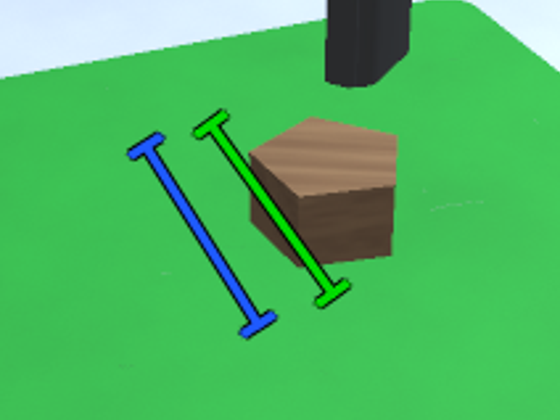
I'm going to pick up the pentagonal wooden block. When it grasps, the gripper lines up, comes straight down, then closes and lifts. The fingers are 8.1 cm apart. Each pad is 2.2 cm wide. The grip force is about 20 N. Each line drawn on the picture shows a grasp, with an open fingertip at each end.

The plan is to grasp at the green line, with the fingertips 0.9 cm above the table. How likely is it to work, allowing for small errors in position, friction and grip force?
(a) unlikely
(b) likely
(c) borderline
b
